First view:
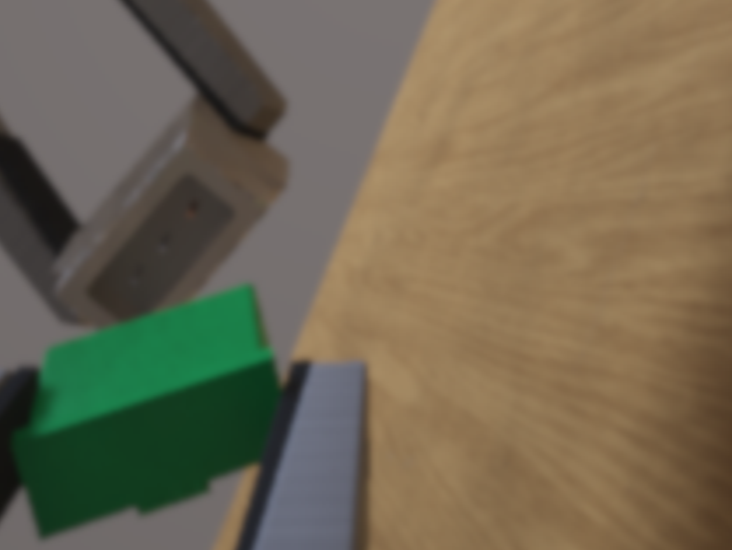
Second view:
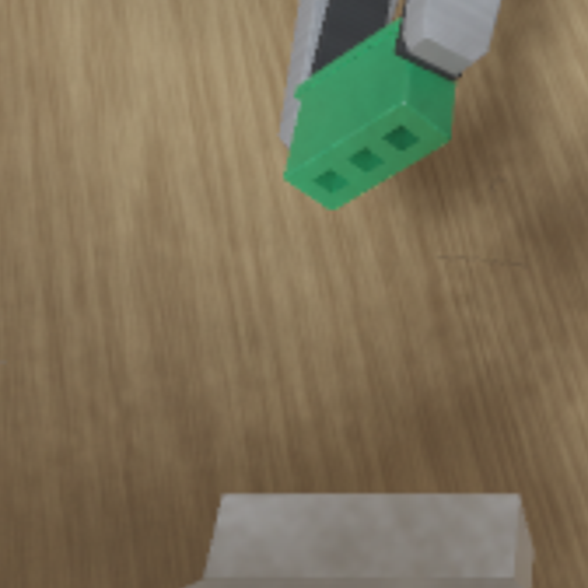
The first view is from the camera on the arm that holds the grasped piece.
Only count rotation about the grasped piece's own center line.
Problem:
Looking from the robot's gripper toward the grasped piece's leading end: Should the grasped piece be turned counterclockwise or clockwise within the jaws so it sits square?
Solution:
clockwise
